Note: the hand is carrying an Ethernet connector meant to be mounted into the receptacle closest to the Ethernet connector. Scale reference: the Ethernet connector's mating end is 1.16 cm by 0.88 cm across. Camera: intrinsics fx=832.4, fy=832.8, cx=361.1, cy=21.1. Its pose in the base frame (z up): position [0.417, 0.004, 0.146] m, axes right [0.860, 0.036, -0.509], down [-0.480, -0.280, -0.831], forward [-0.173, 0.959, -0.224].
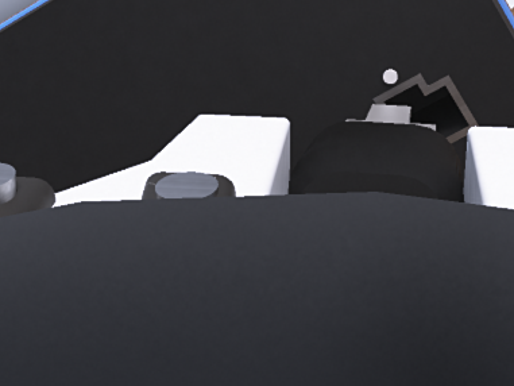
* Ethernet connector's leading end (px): [389, 146]
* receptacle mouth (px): [420, 125]
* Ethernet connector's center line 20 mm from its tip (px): [379, 187]
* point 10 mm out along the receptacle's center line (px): [422, 155]
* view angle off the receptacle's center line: 23°
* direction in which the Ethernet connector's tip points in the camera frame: [0.09, -0.07, 0.99]
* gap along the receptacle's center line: 10 mm
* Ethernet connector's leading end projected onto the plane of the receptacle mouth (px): [390, 116]

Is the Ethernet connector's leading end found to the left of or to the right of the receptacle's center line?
left

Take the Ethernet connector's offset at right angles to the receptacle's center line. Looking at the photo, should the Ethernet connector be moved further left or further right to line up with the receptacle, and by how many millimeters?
Further right, 4 mm

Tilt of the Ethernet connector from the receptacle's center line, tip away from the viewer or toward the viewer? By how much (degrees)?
away, 12°

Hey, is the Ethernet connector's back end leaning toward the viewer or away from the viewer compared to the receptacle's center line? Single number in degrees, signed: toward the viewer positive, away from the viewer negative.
12

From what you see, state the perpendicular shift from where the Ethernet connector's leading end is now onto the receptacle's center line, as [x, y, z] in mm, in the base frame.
[3.1, 0.0, -3.3]

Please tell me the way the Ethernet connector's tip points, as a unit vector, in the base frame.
[-0.06, 0.98, -0.21]

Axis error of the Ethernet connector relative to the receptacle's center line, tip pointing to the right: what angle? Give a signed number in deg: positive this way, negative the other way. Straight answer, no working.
3

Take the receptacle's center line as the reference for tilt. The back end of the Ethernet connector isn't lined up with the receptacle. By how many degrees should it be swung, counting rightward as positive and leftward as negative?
+3°

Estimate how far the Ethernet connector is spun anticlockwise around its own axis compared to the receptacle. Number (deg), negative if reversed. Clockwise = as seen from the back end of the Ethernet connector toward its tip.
-32

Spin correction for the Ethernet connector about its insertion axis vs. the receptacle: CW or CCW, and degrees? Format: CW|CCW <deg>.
CCW 32

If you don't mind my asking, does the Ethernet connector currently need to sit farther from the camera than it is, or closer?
farther

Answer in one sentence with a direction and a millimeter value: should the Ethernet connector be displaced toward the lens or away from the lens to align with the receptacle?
It should be displaced 2 mm away from the lens.

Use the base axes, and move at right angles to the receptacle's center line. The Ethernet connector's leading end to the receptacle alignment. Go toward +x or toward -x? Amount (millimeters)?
+x, 3 mm
